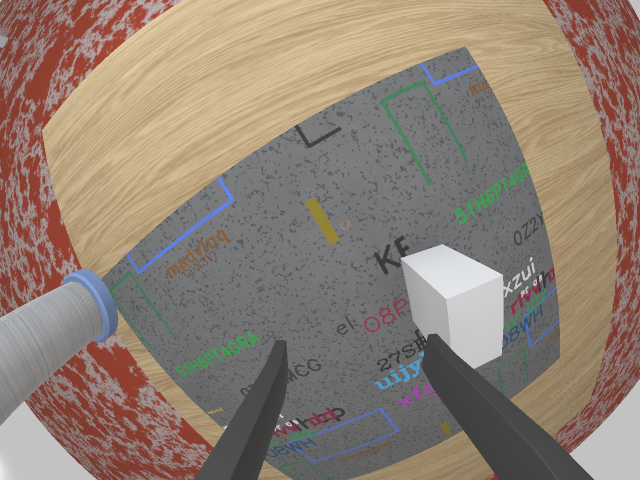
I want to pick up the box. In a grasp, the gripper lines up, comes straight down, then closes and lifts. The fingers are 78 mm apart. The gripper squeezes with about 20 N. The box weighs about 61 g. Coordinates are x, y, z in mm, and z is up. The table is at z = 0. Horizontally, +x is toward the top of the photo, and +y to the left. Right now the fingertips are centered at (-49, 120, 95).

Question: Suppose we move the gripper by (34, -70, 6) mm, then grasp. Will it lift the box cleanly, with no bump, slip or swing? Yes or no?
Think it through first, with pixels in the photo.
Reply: Open fingertips: (424, 303) and (531, 291)
Their height above the table: 100 mm
Way in: clear.
Between the pads: nothing. They close 11 mm short of it.
Answer: No

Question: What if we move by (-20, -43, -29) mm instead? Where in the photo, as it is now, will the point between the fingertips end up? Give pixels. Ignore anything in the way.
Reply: (410, 350)

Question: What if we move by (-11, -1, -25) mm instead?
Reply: (353, 348)

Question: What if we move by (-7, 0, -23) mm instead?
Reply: (352, 344)

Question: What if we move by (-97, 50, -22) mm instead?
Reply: (284, 430)

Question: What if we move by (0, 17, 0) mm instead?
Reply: (326, 358)

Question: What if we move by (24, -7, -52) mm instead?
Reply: (359, 283)

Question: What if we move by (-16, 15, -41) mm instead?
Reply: (328, 341)

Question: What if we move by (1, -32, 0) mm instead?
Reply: (412, 351)
